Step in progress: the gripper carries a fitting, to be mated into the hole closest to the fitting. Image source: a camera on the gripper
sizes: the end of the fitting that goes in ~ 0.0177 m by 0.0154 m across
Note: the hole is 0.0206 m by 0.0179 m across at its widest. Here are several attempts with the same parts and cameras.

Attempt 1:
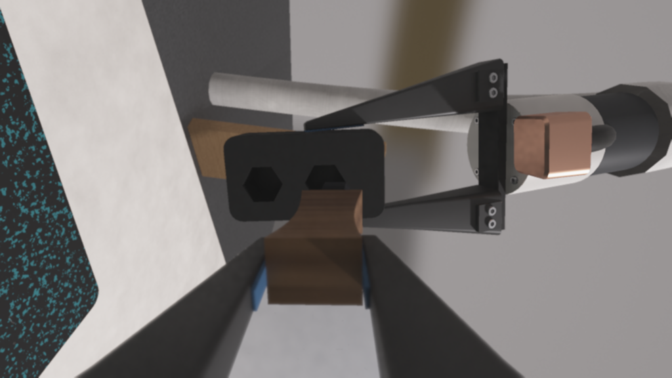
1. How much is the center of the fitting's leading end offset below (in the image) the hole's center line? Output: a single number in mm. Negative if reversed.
2

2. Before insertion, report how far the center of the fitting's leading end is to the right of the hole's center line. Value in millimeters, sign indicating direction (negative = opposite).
6
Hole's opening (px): [325, 182]

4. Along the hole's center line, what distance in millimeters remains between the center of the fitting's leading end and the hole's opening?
Unclear from nearly end-on: roughly 25 to 45 mm. A side view would help.

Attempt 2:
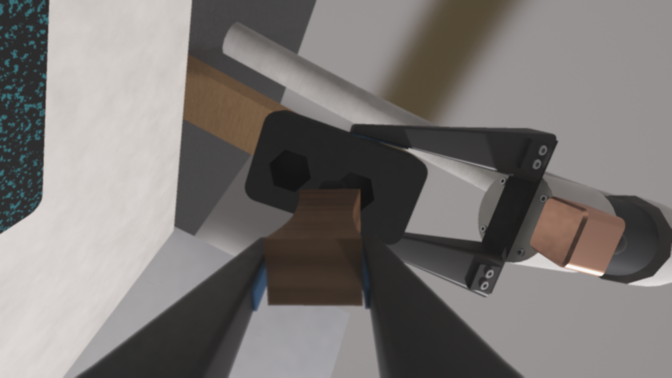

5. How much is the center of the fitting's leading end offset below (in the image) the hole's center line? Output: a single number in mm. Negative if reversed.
-2

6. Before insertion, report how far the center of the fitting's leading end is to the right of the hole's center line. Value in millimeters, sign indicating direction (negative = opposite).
-9
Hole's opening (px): [354, 193]

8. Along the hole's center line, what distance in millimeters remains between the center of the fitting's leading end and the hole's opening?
Unclear from nearly end-on: roughly 13 to 32 mm. A side view would help.

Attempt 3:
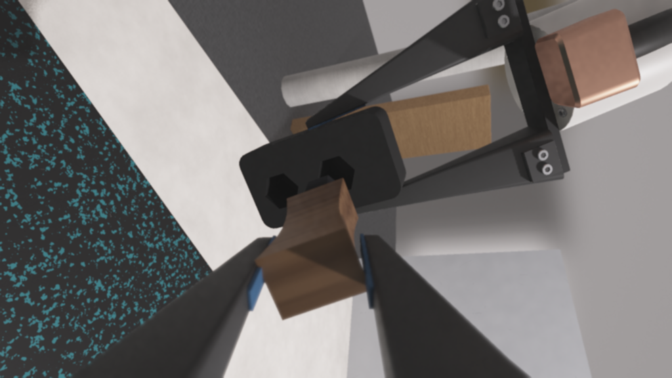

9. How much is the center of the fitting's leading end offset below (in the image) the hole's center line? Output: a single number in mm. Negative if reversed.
0

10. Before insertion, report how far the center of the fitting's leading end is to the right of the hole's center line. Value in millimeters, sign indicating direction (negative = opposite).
3
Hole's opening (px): [335, 175]
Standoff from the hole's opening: 28 mm

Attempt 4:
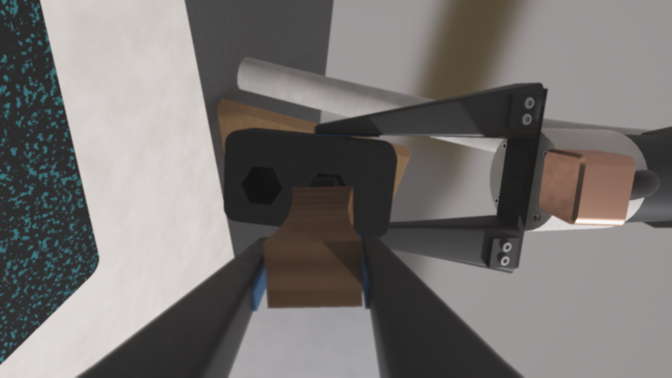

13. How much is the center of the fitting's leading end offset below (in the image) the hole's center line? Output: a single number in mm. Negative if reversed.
-2

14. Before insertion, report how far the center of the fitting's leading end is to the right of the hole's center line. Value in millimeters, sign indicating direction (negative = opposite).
0
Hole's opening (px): [327, 193]

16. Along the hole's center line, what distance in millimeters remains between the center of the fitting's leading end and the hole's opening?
Unclear from nearly end-on: roughly 10 to 28 mm. A side view would help.

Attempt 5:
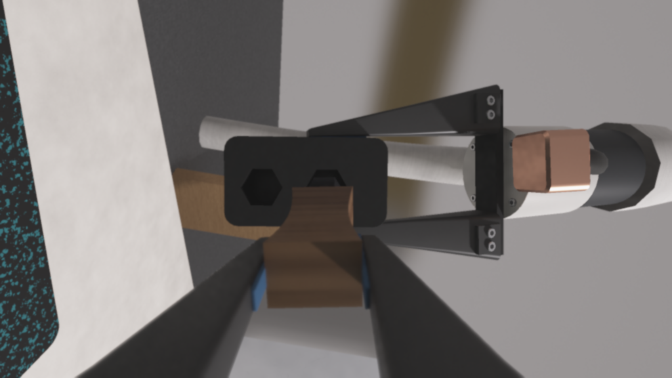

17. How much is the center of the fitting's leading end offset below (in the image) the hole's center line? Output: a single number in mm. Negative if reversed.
2

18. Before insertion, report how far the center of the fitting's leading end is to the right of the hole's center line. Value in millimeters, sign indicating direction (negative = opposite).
-1
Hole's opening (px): [326, 187]

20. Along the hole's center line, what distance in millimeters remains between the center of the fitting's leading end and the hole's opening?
Unclear from nearly end-on: roughly 19 to 39 mm. A side view would help.

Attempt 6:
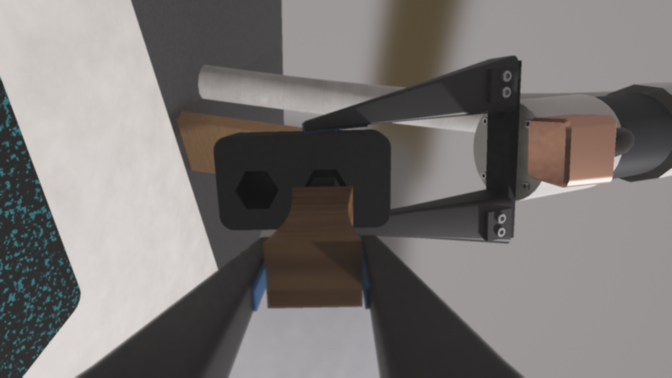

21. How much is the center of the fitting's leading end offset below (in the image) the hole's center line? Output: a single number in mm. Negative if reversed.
0

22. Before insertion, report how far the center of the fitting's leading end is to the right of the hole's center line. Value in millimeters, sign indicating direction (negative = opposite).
0
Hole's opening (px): [325, 188]

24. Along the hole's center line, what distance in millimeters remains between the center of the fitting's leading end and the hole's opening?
Unclear from nearly end-on: roughly 8 to 27 mm. A side view would help.
